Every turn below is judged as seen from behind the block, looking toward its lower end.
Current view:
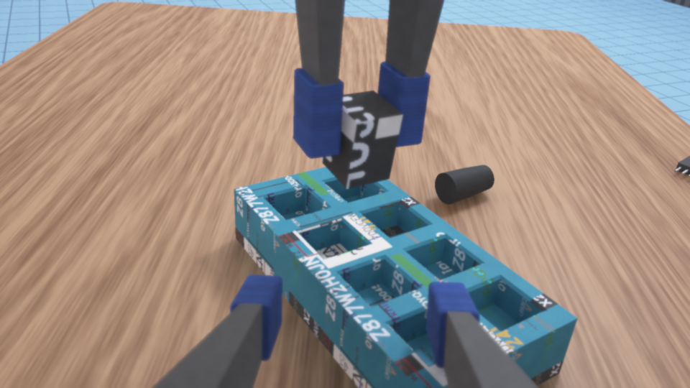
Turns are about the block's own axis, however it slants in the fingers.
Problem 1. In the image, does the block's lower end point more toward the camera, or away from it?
Away

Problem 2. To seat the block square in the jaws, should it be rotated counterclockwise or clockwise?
Clockwise
